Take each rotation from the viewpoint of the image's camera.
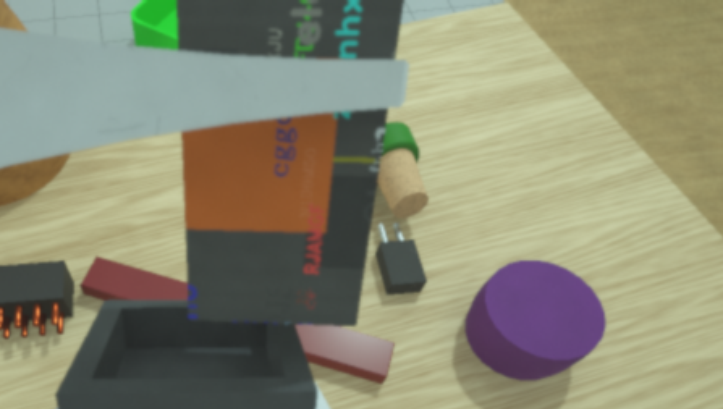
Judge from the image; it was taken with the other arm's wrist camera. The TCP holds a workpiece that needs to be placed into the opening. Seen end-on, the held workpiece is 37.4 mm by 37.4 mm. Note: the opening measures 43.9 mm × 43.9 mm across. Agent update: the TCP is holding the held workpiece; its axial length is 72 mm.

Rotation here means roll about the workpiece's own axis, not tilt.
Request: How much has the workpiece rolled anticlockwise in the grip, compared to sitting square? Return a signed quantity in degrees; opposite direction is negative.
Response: -23
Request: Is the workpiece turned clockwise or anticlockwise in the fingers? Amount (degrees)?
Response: 23 degrees clockwise
